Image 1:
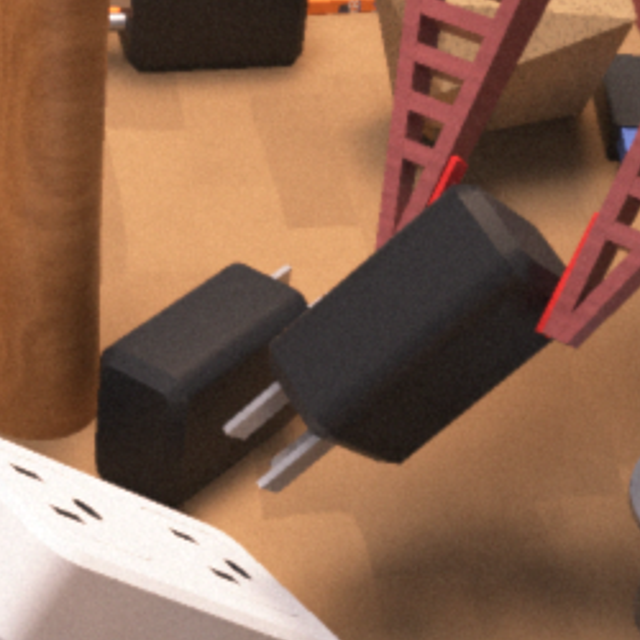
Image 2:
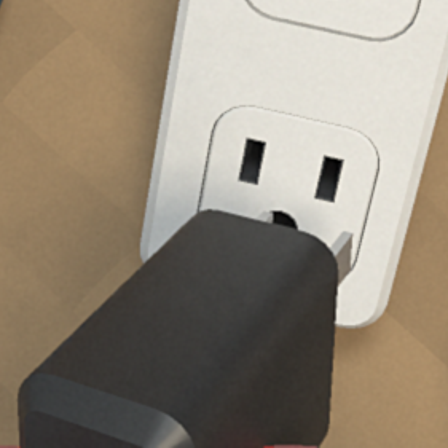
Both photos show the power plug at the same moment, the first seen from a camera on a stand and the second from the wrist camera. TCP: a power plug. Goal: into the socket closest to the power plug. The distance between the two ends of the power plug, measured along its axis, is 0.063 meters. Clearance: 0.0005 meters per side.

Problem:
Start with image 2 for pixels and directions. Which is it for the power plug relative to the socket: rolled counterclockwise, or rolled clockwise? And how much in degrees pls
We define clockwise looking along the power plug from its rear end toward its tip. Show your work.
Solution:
Across its tip, its midline runs from (262, 257) to (350, 280)
Matched to the socket, that would run from (263, 251) to (349, 286)
So it's rolled about 9° counterclockwise
Answer: counterclockwise, 9°
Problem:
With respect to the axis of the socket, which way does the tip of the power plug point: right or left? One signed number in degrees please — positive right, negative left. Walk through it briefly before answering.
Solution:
Tip at (305, 269)
30 mm back along its center line: (220, 376)
If it were straight, that would be at (281, 390)
The difference has a component of 62.6 px left
At about 7.73 px/mm, that's 62.6 / 7.73 = 8.1 mm
Its rear end leans asin(8.1 / 30) = 16° that way, so its tip points right
Answer: 16
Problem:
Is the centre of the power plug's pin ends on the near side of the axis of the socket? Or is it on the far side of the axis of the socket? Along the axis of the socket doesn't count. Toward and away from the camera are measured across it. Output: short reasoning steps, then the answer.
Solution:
Image 2: tip at (305, 269), socket at (284, 197)
Image 1: tip at (262, 466), socket at (219, 562)
Let g be the gap along the axis, d the offset away from image 2's camera, and s the offset to the right in image 2
s ≈ 5.7 mm
In image 2 it looks 9.6 mm out along the axis: 0.49 g + 0.87 d - 0.02 s = 9.6
In image 1 it looks 18.7 mm out along the axis: 0.98 g + 0.15 d + 0.11 s = 18.7
Solving: g = 18.3 mm, d = 0.9 mm
Answer: far side
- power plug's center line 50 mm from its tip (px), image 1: (475, 288)
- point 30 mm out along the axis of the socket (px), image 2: (258, 297)
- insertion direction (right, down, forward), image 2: [0.20, -0.38, 0.90]
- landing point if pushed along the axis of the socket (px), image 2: (317, 210)
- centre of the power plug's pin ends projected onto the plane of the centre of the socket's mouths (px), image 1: (204, 545)
